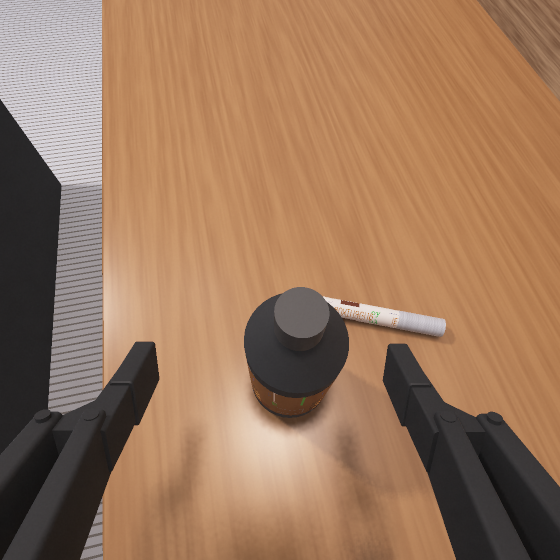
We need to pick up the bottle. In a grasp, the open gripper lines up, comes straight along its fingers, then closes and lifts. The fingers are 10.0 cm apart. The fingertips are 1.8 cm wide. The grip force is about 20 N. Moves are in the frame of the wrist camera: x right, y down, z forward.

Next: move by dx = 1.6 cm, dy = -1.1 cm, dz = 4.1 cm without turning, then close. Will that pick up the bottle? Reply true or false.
true

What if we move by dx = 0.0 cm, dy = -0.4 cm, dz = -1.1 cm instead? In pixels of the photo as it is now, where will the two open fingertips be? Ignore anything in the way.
[149, 356] and [393, 358]

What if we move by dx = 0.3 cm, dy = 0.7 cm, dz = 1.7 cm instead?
[174, 367] and [381, 369]

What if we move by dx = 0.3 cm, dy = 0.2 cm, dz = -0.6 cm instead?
[159, 368] and [395, 370]

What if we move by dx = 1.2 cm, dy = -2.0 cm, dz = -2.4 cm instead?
[168, 321] and [434, 323]
